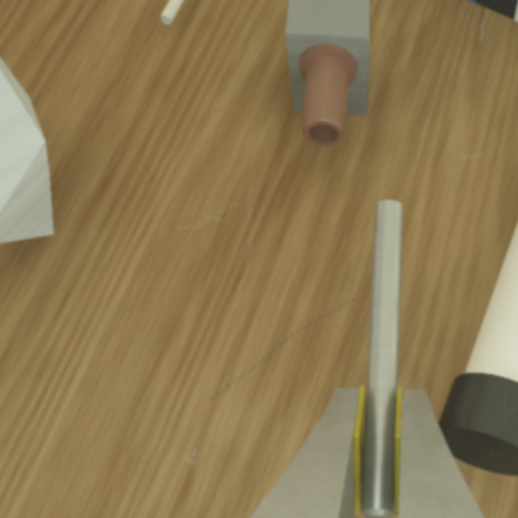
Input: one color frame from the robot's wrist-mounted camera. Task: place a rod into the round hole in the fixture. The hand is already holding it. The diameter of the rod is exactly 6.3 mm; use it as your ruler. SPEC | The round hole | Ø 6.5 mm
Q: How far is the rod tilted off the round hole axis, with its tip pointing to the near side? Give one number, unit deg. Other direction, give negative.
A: 3
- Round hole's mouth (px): [323, 133]
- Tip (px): [389, 203]
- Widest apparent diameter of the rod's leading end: 20 px
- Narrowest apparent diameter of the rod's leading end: 11 px
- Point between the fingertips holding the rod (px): [381, 423]
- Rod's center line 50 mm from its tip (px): [380, 428]
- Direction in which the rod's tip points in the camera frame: [0.02, -0.93, 0.38]
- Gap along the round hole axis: 18.2 mm
